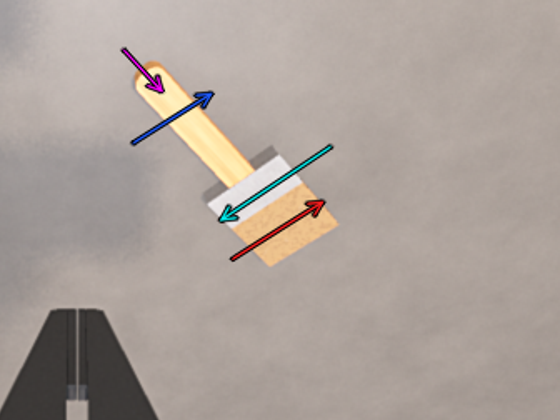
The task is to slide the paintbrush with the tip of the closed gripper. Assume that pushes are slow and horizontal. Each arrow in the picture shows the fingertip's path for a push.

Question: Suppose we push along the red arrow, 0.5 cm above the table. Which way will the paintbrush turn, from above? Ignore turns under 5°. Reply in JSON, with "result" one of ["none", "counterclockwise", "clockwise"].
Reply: {"result": "counterclockwise"}
